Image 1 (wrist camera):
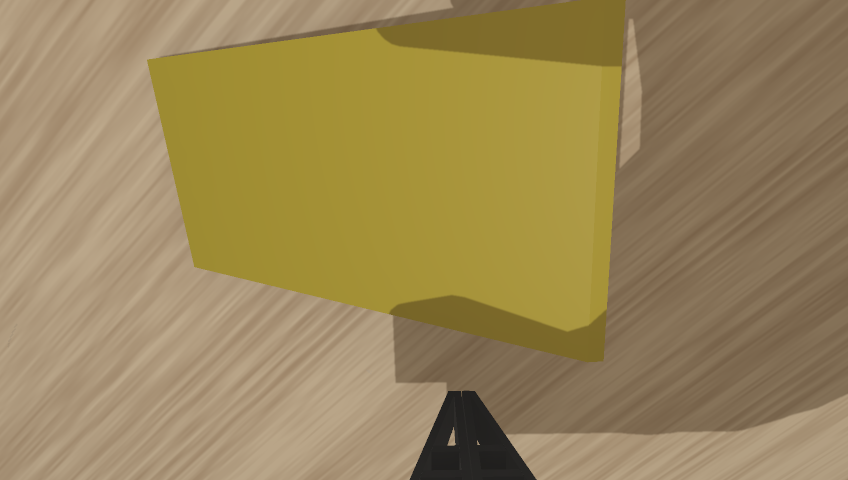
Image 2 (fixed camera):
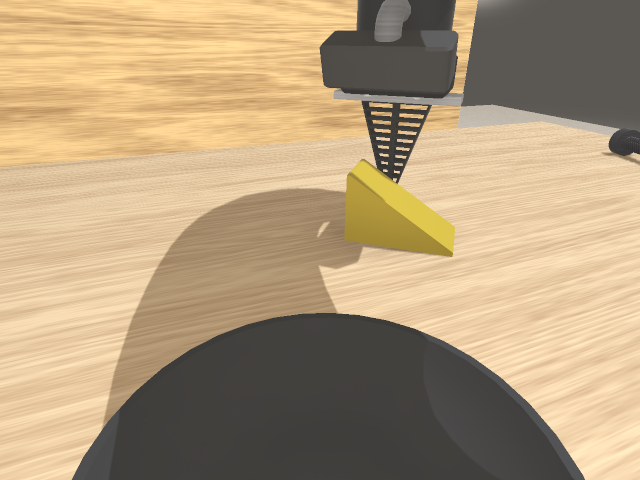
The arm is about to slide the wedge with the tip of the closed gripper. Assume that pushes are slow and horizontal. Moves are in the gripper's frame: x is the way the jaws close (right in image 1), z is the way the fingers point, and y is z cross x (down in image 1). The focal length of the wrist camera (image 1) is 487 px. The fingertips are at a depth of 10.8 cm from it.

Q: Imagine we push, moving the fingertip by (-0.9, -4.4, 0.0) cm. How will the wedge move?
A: It slides along with almost no turn.

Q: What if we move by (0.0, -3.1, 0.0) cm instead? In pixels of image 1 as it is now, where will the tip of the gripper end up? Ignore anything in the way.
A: (462, 275)

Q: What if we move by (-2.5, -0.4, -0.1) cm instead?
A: (347, 398)
